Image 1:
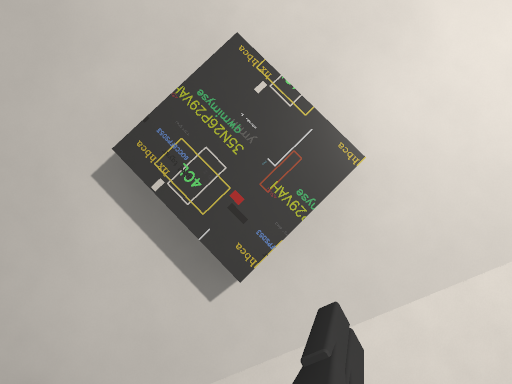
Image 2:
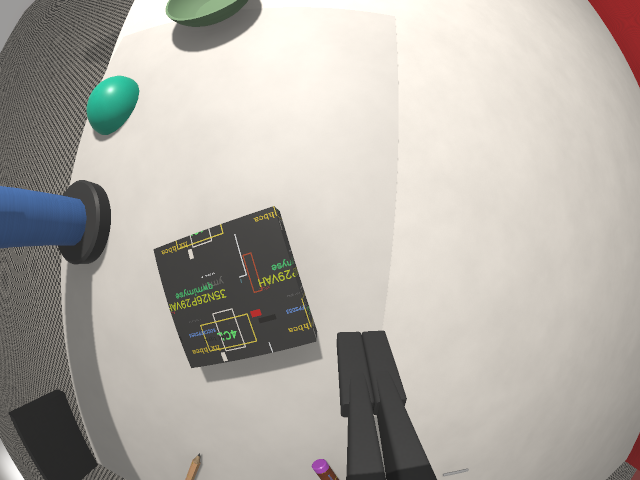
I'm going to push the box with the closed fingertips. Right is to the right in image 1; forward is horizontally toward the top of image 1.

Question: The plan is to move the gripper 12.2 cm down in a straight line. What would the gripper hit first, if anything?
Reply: The table
